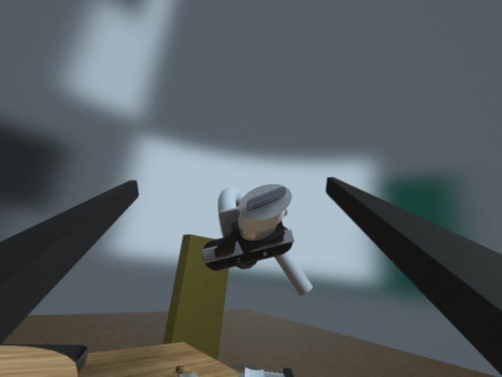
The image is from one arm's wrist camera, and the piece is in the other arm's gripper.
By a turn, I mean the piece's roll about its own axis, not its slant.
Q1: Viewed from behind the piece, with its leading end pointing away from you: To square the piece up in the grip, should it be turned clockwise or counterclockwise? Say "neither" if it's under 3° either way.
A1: counterclockwise
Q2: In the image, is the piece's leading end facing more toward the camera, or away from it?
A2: toward
